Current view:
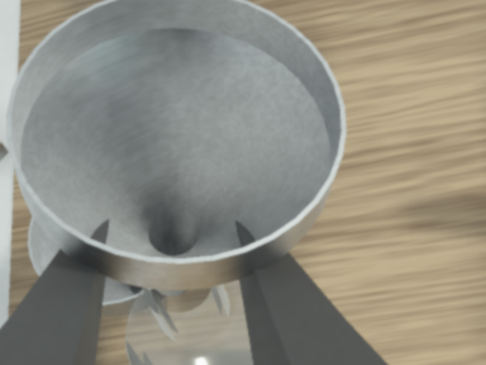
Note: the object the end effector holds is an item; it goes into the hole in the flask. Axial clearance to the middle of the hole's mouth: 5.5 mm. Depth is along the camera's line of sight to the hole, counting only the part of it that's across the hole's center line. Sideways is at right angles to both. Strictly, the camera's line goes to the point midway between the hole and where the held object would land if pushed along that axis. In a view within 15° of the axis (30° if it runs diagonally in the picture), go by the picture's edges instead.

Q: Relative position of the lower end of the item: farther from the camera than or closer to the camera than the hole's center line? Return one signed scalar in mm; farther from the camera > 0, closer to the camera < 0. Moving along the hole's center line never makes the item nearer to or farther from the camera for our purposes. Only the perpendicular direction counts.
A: 0
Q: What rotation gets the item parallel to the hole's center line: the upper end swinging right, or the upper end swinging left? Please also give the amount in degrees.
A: Left, 11°
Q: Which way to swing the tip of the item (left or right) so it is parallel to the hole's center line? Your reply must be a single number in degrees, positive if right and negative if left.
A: 11
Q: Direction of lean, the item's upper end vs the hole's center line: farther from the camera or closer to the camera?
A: Closer
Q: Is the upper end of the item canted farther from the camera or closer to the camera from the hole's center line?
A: Closer
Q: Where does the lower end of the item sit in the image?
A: [172, 277]
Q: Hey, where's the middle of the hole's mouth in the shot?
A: [181, 283]
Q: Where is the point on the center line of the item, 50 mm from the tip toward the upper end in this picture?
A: [174, 165]
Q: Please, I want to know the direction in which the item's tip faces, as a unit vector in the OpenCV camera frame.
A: [0.01, 0.52, 0.85]
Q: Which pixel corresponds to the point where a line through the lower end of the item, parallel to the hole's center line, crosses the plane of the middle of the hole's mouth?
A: [176, 286]
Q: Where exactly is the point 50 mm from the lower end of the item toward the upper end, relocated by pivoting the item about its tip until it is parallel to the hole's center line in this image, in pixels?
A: [117, 164]
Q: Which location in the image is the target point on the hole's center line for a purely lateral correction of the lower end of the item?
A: [176, 273]
